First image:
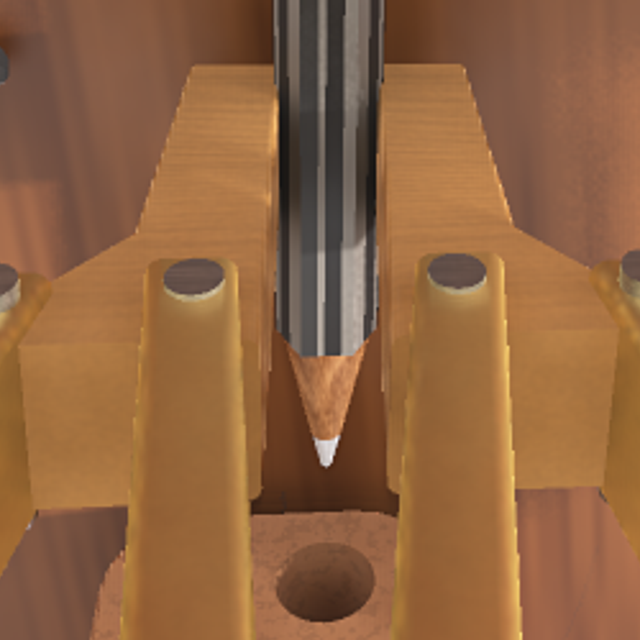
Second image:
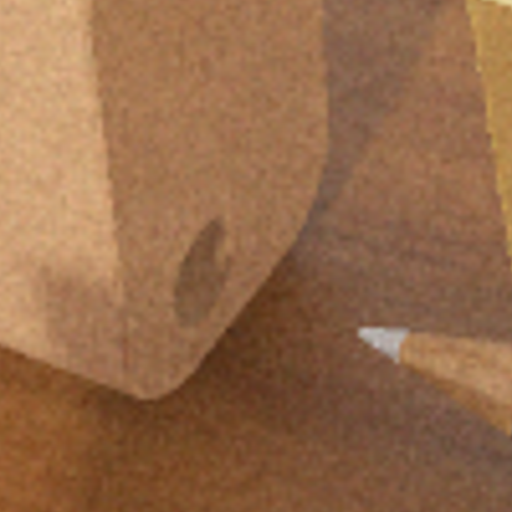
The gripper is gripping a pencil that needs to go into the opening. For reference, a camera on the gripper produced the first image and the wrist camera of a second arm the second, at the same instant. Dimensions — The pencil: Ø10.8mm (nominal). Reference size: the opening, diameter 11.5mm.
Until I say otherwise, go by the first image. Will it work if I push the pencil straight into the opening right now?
Yes. It's lined up and straight, so push it straight in.

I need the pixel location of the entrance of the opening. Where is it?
[325, 581]

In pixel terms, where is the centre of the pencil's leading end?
[326, 463]

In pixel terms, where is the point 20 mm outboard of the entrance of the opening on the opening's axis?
[326, 446]

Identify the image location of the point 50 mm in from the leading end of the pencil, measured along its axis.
[328, 69]

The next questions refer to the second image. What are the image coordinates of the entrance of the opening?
[204, 273]

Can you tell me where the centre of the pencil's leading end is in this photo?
[361, 331]

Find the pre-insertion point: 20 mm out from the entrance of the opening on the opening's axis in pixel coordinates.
[384, 339]

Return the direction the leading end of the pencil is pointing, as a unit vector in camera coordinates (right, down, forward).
[-0.87, -0.33, 0.36]

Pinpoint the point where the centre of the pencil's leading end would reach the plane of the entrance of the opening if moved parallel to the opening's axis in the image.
[204, 274]

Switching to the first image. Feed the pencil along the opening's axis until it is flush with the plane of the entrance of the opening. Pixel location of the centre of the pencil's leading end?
[324, 580]
